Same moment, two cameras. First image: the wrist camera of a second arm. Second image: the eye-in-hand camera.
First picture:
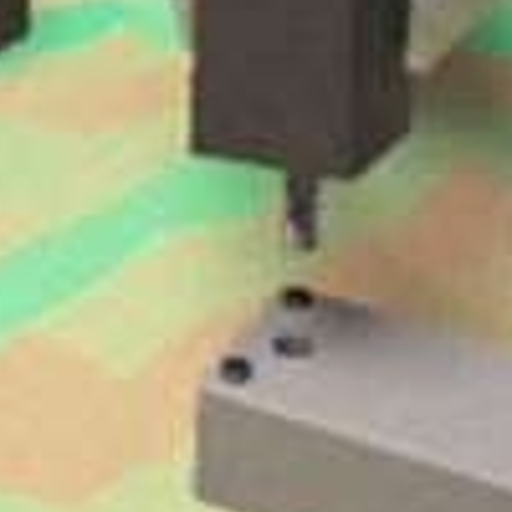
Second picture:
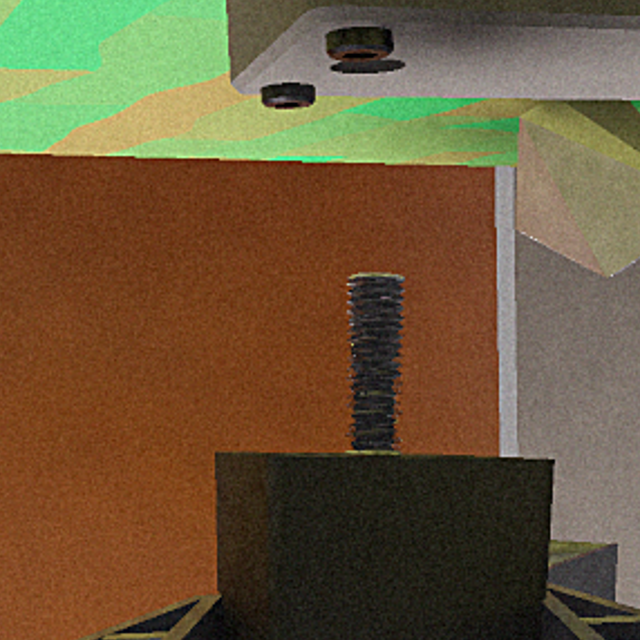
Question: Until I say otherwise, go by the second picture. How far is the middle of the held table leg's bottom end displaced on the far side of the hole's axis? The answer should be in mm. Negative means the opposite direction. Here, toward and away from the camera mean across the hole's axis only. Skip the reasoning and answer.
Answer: 1.6
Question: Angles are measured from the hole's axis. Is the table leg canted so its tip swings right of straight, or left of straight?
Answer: Right
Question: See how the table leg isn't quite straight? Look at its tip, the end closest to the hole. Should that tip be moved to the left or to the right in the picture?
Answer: Left
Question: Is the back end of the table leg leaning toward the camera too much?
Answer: Yes
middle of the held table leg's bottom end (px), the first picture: (300, 247)
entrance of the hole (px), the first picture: (293, 346)
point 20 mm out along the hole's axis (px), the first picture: (300, 243)
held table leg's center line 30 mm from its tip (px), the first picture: (303, 70)
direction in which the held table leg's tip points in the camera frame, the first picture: [0.00, 0.96, 0.27]
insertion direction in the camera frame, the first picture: [-0.04, 0.92, 0.38]
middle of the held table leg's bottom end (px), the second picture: (376, 276)
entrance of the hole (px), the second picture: (367, 66)
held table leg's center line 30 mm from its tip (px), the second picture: (371, 569)
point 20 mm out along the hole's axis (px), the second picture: (375, 274)
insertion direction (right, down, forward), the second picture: [-0.04, -0.99, -0.16]
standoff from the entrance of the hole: 20.2 mm
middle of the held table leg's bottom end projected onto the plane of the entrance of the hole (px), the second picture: (369, 69)
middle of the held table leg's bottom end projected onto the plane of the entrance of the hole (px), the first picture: (293, 352)
